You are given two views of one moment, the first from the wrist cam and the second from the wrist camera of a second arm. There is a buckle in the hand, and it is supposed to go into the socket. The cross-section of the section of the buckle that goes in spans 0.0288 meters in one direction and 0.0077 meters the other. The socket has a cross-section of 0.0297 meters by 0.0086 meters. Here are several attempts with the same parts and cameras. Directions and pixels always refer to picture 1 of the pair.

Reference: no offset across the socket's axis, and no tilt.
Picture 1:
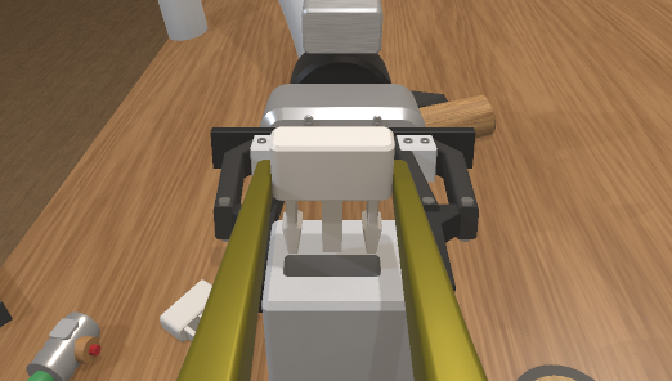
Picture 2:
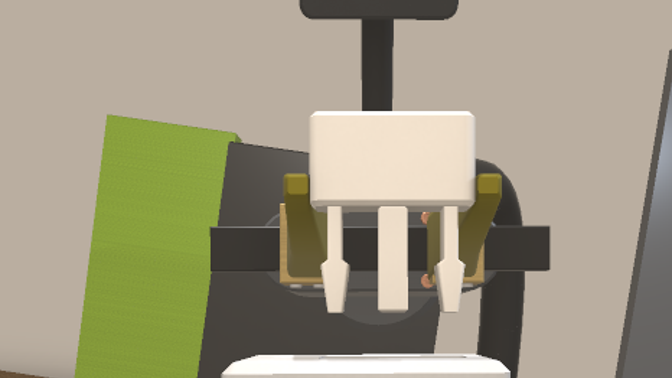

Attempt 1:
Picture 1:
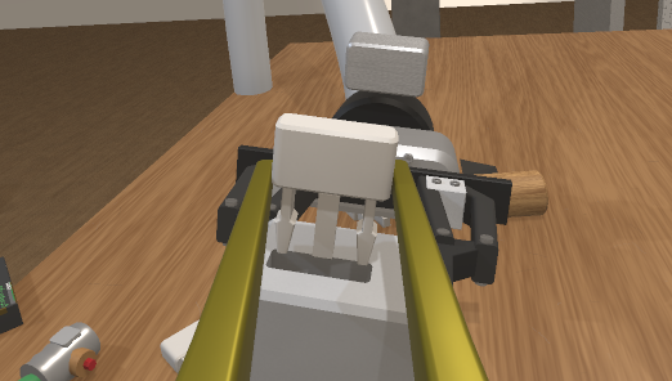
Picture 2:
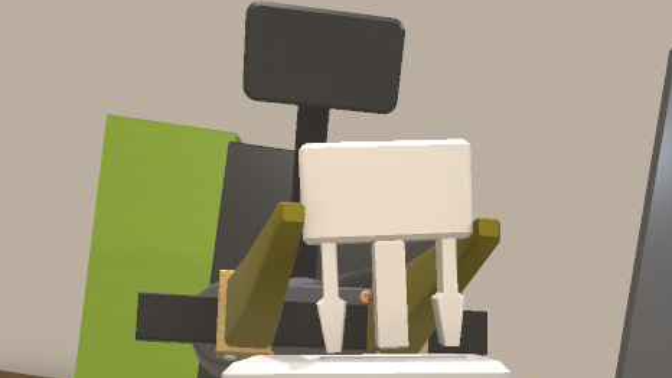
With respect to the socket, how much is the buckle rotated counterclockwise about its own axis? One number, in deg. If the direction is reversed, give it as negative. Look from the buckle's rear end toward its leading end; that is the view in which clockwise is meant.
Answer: 4
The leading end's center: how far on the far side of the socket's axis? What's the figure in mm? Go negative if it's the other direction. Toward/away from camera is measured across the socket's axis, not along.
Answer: 3.6
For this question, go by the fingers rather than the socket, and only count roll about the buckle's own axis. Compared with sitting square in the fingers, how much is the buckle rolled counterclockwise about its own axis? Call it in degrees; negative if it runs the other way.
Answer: -5
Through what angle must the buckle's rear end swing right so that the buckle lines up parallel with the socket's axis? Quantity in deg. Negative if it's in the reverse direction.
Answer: -3
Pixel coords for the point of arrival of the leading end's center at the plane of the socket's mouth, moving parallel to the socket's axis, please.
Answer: (323, 257)
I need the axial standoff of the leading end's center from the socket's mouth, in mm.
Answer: 2.1 mm

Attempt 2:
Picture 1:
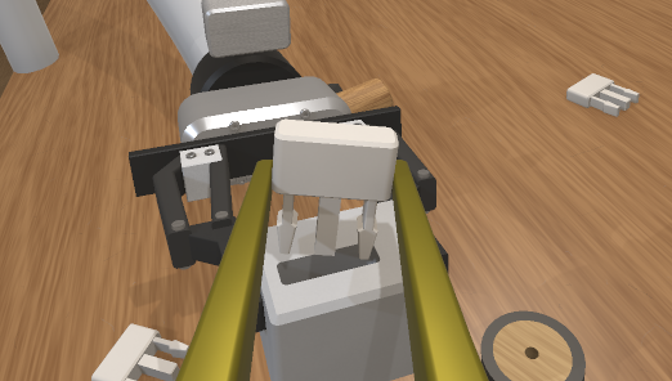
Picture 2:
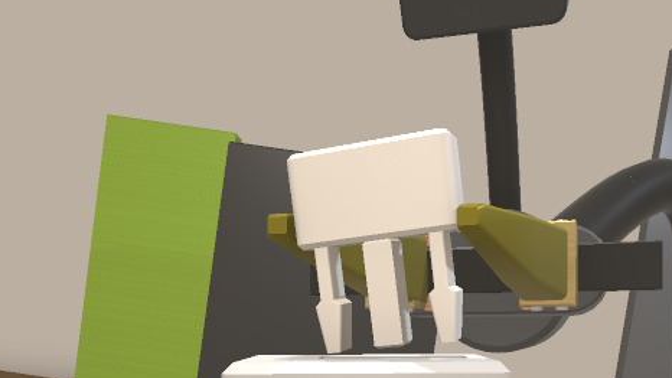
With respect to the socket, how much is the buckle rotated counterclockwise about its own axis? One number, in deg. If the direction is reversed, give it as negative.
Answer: -18
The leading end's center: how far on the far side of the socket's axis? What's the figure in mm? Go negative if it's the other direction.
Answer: 3.4
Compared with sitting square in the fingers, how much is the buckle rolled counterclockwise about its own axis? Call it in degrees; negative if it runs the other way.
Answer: 0
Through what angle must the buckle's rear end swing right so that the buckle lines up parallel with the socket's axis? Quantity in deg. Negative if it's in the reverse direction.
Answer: -5
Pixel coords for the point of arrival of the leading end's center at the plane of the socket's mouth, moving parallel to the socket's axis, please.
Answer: (324, 253)
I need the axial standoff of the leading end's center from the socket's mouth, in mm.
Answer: 2.5 mm

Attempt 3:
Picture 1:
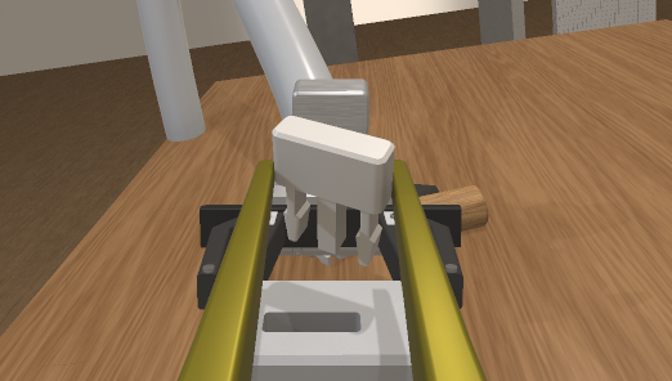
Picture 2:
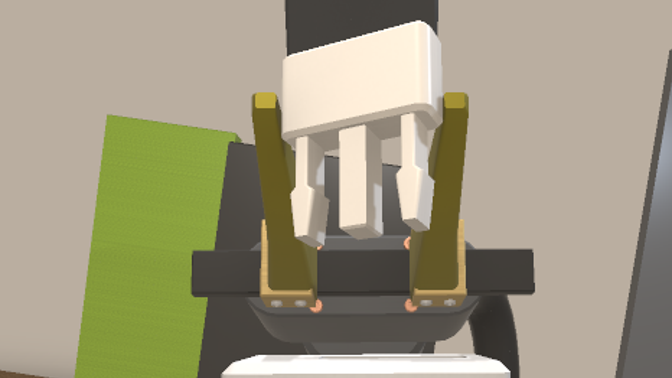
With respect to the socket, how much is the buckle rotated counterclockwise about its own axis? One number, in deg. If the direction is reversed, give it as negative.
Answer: -25
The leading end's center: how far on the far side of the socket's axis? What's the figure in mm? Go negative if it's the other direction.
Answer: 4.4
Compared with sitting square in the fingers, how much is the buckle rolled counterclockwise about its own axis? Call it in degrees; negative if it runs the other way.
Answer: -25
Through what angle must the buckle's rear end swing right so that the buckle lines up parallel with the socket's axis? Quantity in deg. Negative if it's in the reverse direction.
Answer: 0
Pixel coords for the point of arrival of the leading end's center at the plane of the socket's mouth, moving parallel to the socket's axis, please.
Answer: (332, 311)
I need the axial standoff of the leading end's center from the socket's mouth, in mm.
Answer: 24.5 mm
